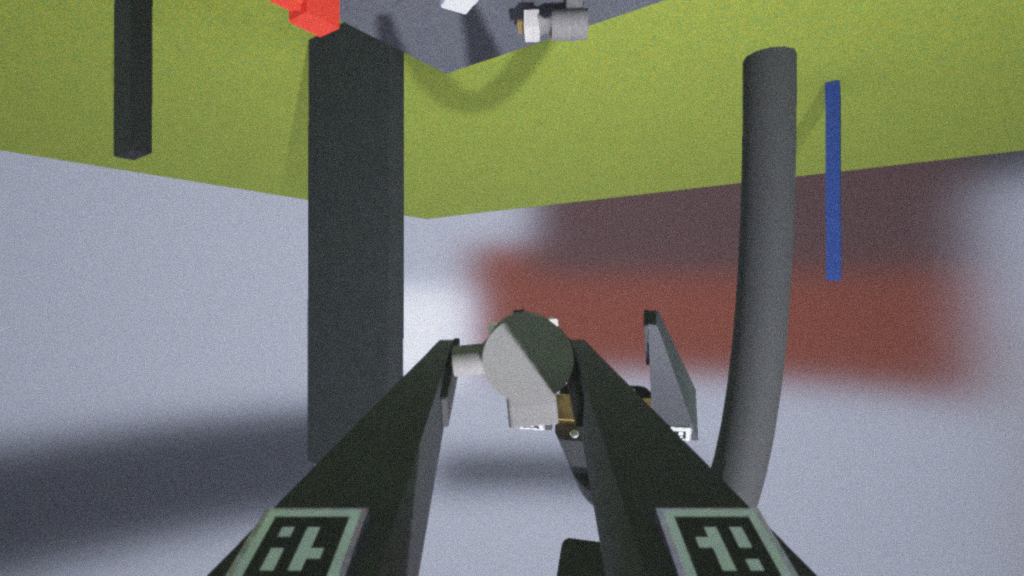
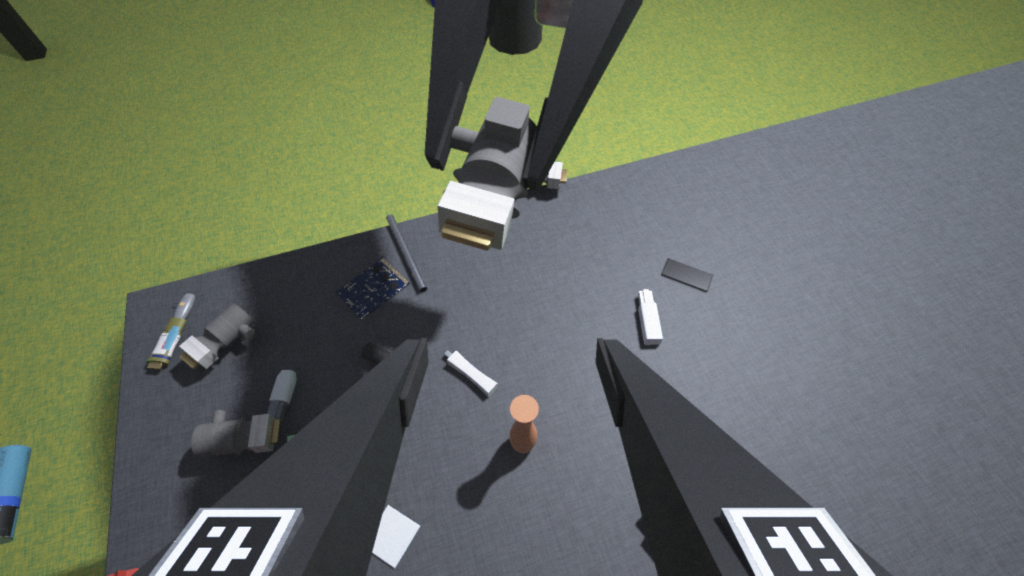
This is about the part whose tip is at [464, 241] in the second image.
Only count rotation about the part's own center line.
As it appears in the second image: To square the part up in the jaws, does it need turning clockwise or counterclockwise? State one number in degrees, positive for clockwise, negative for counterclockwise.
-5
